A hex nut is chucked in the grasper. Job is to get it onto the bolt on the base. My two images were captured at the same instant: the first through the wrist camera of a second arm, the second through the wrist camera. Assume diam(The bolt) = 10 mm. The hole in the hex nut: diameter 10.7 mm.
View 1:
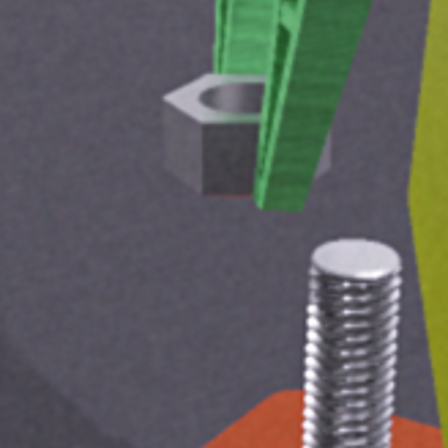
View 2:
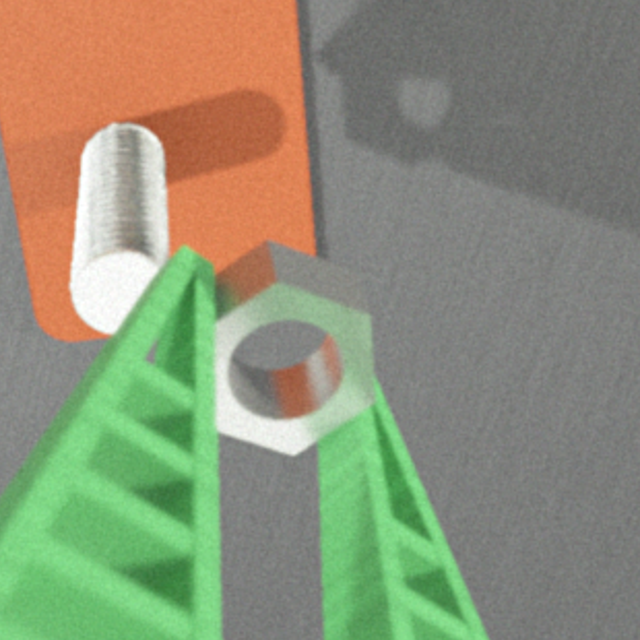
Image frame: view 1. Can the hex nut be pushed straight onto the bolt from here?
Not yet. Move the hex nut 12 mm right and 8 mm towards the camera. Then push it straight on.
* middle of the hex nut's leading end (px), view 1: [247, 170]
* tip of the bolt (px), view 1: [355, 256]
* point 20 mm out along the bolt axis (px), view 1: [364, 78]
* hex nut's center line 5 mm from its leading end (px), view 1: [246, 128]
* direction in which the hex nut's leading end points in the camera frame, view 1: [0.02, 0.90, 0.44]
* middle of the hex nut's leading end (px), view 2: [275, 322]
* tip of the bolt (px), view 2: [120, 294]
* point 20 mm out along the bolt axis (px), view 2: [117, 415]
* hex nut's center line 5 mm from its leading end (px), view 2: [281, 350]
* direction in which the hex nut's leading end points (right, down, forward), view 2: [-0.11, -0.38, 0.92]
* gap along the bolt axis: 6 mm
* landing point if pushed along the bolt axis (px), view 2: [269, 288]
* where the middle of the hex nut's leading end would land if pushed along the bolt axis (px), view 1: [245, 223]
